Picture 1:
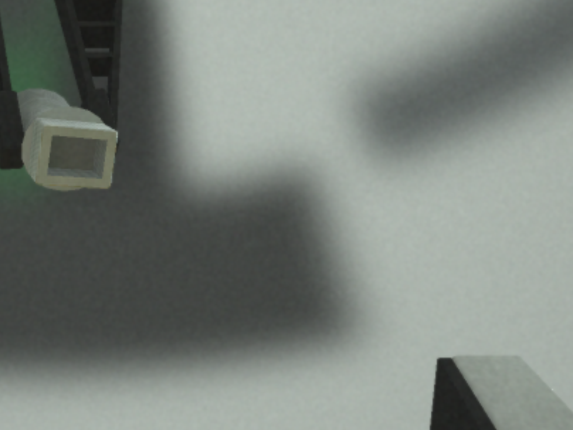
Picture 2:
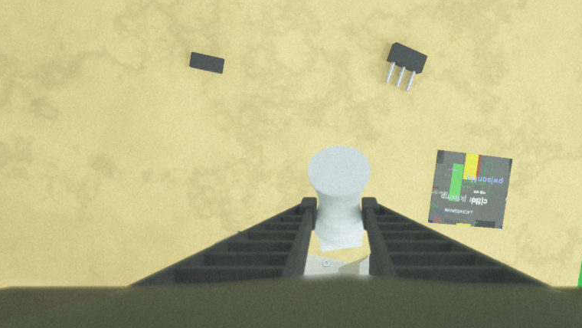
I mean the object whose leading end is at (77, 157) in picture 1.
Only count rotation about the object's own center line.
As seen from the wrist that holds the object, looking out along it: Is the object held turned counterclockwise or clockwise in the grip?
Counterclockwise
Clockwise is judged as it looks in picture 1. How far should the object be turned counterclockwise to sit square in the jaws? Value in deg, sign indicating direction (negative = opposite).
8.2
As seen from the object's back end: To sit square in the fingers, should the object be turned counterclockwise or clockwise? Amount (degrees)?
Clockwise, 8.2°
